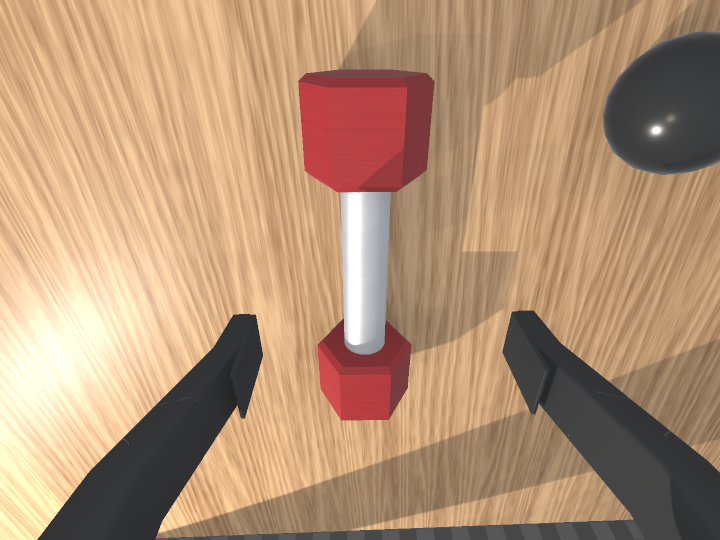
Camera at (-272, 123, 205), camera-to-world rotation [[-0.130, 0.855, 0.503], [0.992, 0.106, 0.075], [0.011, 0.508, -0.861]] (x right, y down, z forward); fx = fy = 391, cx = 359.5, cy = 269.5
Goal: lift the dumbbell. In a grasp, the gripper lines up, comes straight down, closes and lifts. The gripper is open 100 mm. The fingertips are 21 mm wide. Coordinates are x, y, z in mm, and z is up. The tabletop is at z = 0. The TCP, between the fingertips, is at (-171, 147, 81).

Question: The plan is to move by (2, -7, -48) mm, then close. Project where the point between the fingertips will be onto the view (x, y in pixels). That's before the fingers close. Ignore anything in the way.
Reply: (363, 274)

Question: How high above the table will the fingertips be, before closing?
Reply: 33 mm

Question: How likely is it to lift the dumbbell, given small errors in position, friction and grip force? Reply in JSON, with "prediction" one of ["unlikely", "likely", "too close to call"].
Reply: {"prediction": "unlikely"}
